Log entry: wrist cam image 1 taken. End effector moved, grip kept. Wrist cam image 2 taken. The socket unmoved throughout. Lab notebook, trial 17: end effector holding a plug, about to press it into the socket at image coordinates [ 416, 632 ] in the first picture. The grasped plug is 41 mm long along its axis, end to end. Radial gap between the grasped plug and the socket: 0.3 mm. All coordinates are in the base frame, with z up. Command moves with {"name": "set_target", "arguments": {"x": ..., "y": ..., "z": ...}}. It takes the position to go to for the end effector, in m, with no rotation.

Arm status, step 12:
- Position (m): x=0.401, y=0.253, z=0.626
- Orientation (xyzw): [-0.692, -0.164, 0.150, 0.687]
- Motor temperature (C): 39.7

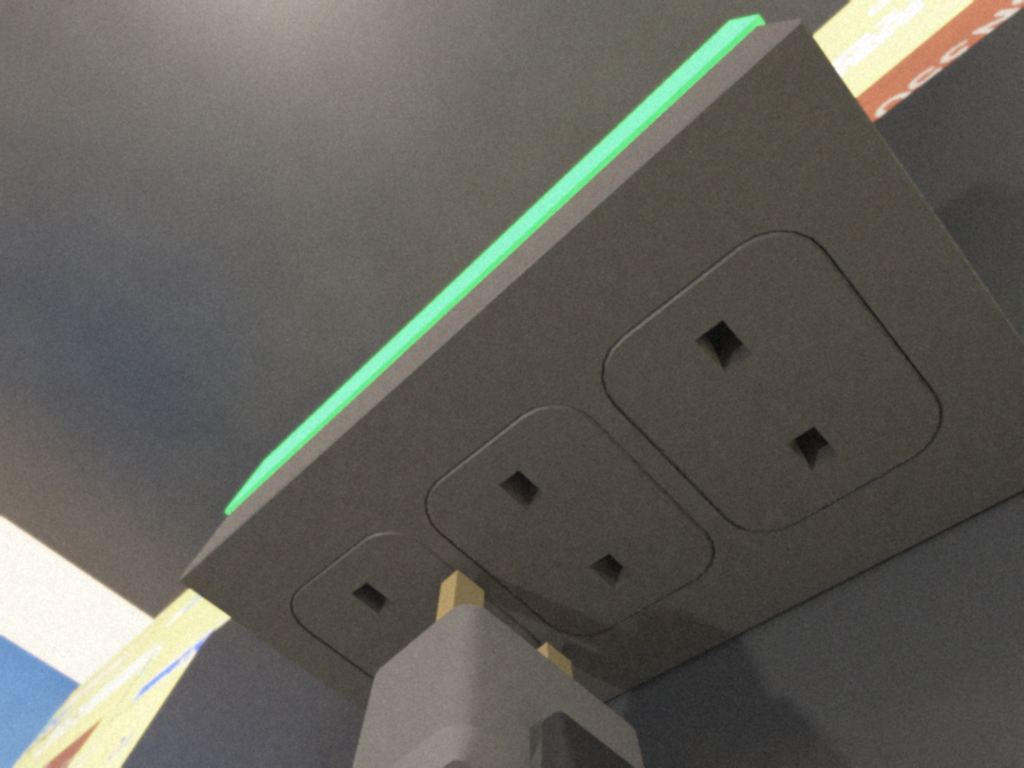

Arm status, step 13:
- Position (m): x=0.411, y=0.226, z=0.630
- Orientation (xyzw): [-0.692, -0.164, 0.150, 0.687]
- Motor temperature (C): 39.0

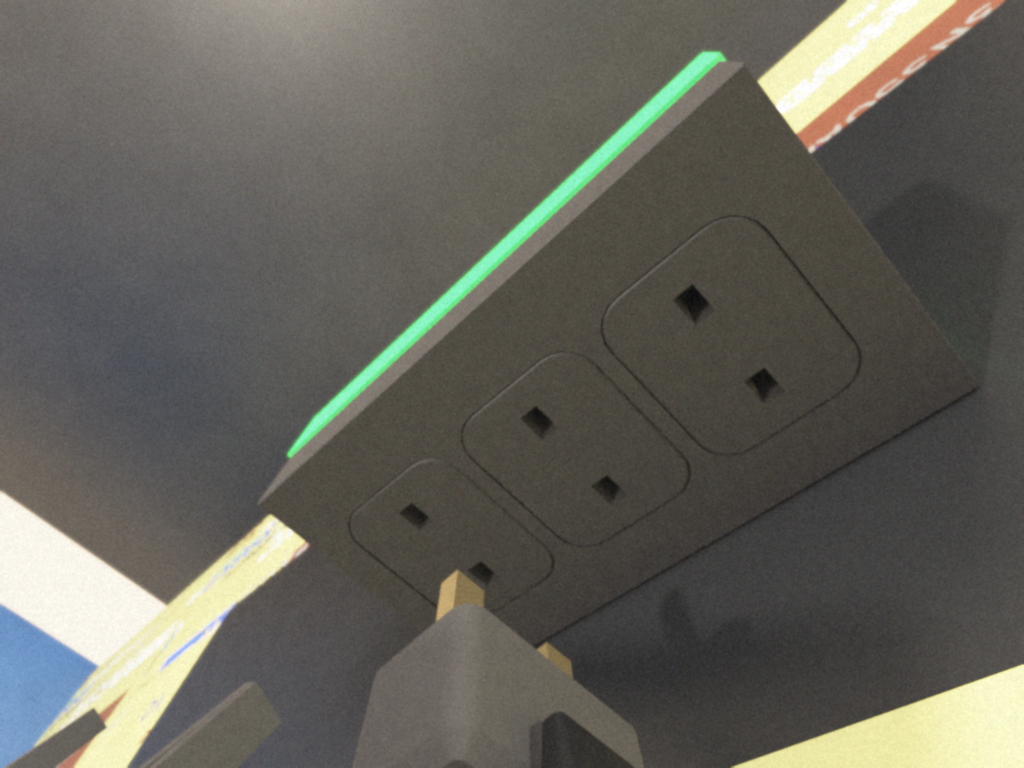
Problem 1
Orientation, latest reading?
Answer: [-0.692, -0.164, 0.150, 0.687]
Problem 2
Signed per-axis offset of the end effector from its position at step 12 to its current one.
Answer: x=0.010, y=-0.027, z=0.004
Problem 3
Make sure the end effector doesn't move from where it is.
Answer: {"name": "set_target", "arguments": {"x": 0.411, "y": 0.226, "z": 0.630}}
